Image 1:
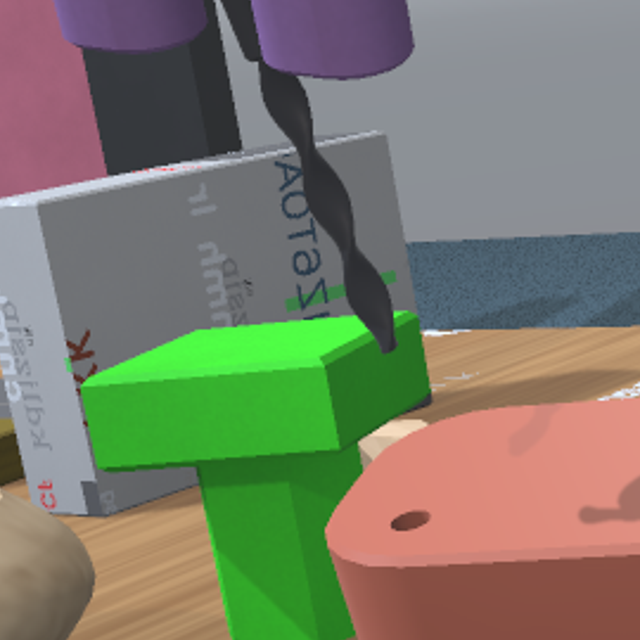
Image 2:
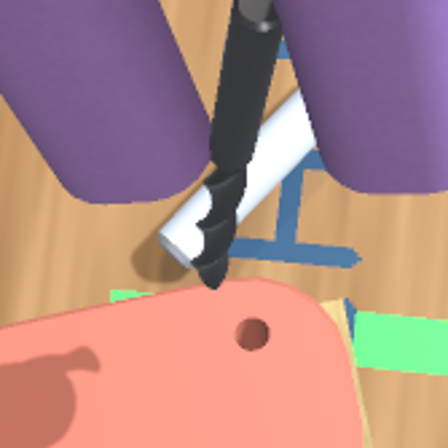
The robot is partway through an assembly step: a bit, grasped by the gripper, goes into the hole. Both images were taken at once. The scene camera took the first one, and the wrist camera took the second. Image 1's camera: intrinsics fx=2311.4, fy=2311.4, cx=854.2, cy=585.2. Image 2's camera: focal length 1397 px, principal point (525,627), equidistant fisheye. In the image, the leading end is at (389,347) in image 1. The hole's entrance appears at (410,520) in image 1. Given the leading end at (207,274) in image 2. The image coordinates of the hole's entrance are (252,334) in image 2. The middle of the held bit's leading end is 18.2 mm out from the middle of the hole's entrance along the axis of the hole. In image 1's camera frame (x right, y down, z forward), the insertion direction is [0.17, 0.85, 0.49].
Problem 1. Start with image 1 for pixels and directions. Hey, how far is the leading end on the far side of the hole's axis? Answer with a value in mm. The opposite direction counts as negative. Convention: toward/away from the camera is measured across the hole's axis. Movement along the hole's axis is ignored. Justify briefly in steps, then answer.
Image 1: leading end at (389,347), hole at (410,520)
Image 2: leading end at (207,274), hole at (252,334)
Let g be the gap along the axis, d the offset away from image 1's camera, and s the offset to the right in image 1
s ≈ 2.7 mm
In image 1 it looks 15.7 mm out along the axis: 0.9 g + 0.43 d = 15.7
In image 2 it looks 6.8 mm out along the axis: 0.36 g - 0.84 d - 0.41 s = 6.8
Solving: g = 18.2 mm, d = -1.6 mm
Answer: -1.6

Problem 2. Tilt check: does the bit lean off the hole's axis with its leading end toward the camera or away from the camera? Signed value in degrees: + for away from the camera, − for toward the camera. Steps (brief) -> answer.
If it were straight, the bit would be seen about 69° from end-on
It's seen about 76° from end-on
Its rear end leans 76 - 69 = 7° away from the camera, so its leading end points toward the camera
Answer: -7
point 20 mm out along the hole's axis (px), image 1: (353,331)
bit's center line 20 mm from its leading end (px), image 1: (303,141)
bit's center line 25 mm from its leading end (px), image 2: (227,166)
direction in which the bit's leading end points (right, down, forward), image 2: [-0.28, 0.11, 0.95]
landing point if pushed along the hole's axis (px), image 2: (224,338)
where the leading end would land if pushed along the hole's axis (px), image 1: (440,519)

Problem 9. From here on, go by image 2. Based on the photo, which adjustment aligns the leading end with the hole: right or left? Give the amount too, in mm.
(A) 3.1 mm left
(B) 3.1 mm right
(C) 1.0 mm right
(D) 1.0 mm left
B

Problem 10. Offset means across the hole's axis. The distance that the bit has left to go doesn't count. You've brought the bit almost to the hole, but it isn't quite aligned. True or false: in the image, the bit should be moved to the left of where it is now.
False
